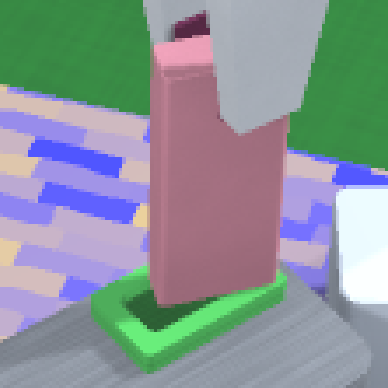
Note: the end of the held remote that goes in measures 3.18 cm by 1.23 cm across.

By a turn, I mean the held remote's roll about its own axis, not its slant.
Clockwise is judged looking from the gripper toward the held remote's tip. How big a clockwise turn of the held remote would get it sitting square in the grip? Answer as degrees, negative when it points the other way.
-18
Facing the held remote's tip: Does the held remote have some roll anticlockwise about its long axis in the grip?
Yes
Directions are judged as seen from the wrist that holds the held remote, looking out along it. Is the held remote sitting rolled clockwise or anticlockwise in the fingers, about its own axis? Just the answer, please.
Clockwise
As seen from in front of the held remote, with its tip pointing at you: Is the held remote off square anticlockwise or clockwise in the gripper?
Anticlockwise
